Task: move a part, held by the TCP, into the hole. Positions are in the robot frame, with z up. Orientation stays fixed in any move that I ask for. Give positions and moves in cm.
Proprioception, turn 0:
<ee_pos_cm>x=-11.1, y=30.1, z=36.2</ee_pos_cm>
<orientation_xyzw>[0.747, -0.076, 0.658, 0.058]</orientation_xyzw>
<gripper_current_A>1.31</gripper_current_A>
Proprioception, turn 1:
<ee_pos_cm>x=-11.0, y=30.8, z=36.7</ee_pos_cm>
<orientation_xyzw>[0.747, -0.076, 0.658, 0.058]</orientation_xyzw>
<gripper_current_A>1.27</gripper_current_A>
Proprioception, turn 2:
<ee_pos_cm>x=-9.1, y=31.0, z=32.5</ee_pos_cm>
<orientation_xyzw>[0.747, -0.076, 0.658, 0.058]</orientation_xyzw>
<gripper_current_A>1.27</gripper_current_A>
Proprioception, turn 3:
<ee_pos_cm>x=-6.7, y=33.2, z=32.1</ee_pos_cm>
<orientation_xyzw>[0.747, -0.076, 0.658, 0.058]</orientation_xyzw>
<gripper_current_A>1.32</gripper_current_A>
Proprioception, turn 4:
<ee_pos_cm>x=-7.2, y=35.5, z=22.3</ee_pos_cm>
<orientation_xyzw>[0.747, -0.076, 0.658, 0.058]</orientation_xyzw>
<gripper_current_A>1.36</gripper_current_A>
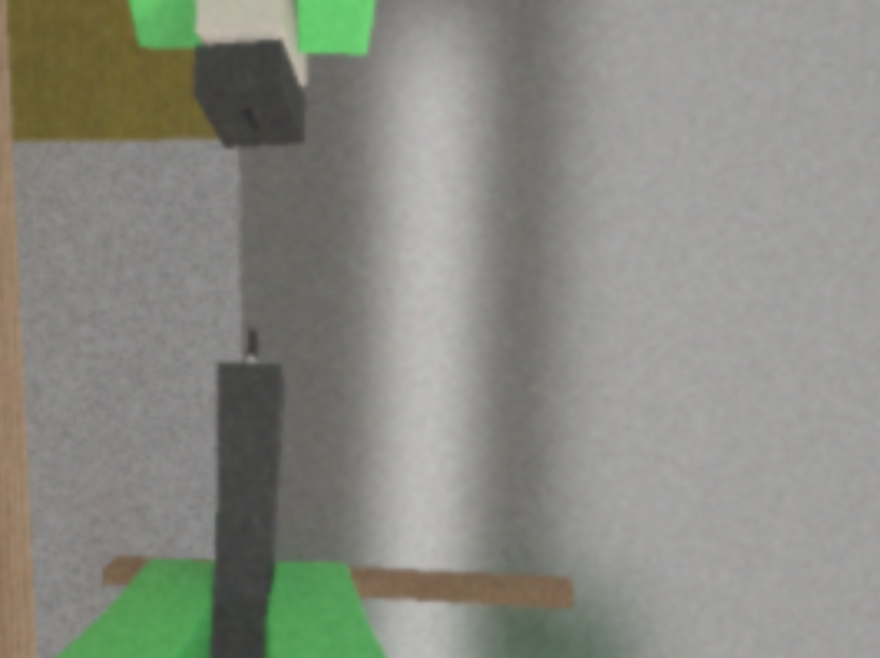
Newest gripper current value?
1.36 A
